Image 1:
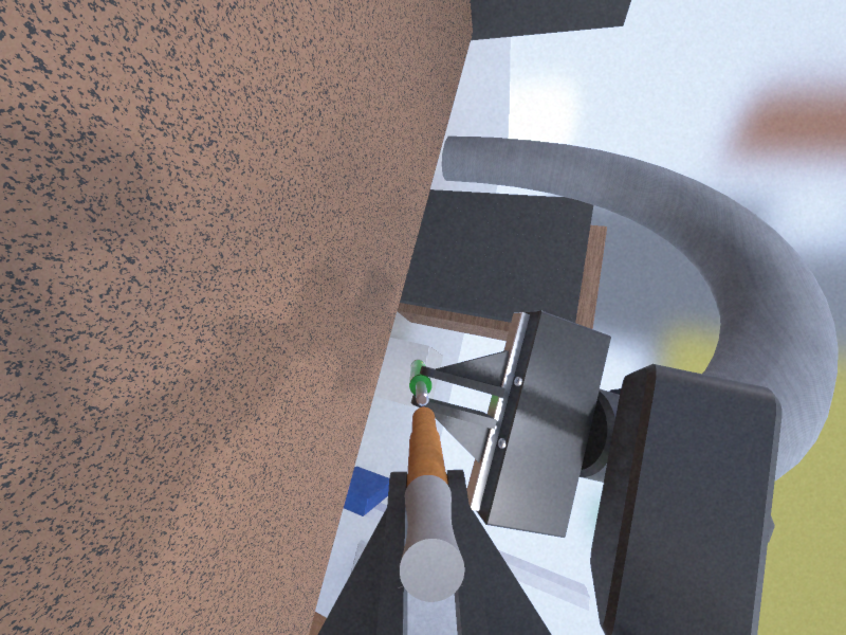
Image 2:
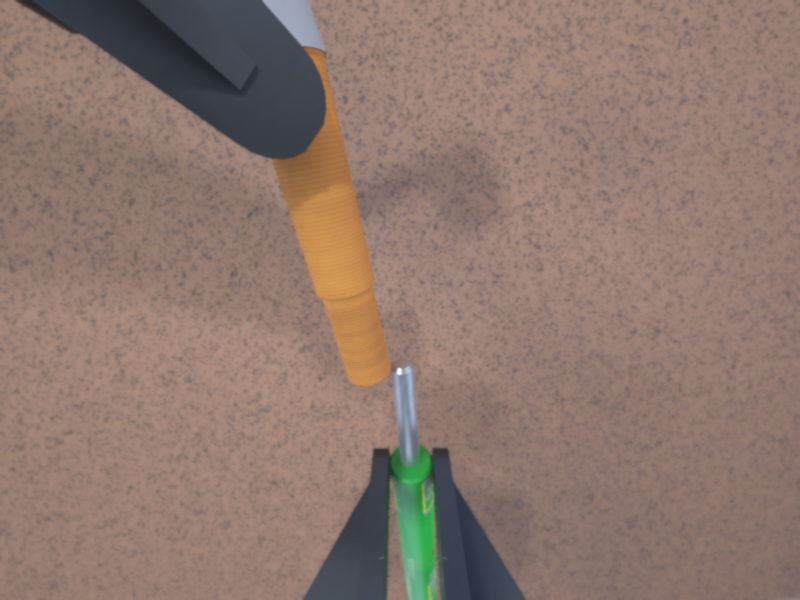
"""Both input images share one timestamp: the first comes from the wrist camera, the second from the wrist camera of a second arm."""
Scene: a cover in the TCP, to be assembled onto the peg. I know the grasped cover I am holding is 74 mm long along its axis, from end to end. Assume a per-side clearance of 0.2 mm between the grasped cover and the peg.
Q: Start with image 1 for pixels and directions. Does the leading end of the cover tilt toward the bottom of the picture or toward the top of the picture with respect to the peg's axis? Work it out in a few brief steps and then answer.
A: Leading end at (423, 418)
50 mm back along its center line: (427, 488)
If it were straight, that would be at (429, 471)
The difference has a component of 17.8 px toward the bottom of the picture
At about 4.03 px/mm, that's 17.8 / 4.03 = 4.4 mm
Its rear end leans asin(4.4 / 50) = 5° that way, so its leading end points toward the top of the picture
Answer: up

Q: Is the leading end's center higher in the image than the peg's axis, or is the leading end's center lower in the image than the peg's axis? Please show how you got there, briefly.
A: Leading end at (423, 418), peg at (422, 399)
Gap along the axis ≈ 0.5 mm
Pushed straight on, it lands at (423, 417)
Its miss has a component of 17.9 px toward the bottom of the picture
Scale that way ≈ 2.41 px/mm
Offset = 17.9 / 2.41 = 7.4 mm
Answer: lower
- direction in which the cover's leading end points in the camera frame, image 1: [-0.02, -0.03, 1.00]
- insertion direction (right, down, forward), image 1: [-0.03, 0.06, 1.00]
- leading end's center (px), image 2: (369, 370)
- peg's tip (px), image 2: (401, 363)
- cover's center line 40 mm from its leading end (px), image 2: (315, 175)
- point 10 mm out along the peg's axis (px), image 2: (398, 326)
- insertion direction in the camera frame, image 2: [0.07, 0.88, 0.47]
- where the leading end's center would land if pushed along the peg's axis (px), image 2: (370, 372)

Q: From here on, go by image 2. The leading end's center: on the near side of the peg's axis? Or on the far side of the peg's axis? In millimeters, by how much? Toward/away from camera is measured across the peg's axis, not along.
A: near side, 1.5 mm

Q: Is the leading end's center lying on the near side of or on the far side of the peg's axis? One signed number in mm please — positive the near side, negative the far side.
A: 1.5
